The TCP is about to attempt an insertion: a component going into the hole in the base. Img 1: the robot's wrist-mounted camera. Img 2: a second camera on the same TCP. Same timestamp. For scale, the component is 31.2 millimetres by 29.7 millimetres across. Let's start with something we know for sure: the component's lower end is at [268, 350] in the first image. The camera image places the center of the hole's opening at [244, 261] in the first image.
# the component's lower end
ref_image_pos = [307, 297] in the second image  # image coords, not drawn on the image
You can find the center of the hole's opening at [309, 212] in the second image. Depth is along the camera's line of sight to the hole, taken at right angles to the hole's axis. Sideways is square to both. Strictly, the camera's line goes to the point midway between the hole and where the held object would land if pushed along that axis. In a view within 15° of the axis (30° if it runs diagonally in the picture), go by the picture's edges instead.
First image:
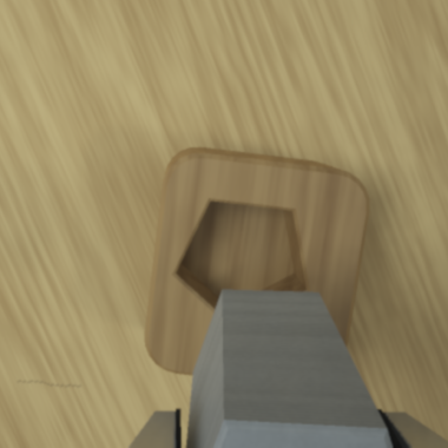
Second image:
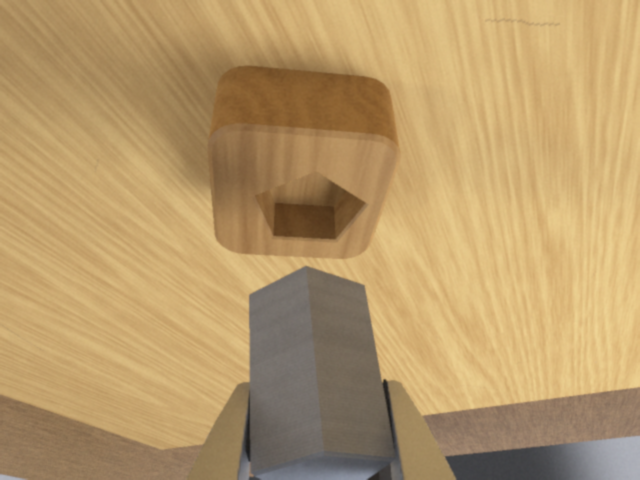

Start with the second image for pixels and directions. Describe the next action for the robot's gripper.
Swing the component's back end 4 deg left and 2 deg to the far side, pivoting on its leading end. Twist it 7 deg clockwise, as seen from its back end. Move the component 8.5 mm to the far side. Then slide it straight in.
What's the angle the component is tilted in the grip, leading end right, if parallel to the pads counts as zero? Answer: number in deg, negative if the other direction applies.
-5
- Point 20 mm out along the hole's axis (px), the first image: [254, 284]
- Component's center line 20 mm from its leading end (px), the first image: [278, 406]
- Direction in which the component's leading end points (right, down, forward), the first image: [0.10, -0.15, 0.98]
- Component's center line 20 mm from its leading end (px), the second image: [313, 365]
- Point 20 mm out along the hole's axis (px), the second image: [309, 262]
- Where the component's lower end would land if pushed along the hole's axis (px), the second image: [306, 196]
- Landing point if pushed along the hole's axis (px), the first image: [245, 291]
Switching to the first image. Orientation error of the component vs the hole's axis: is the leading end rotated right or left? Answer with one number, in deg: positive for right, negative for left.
+5
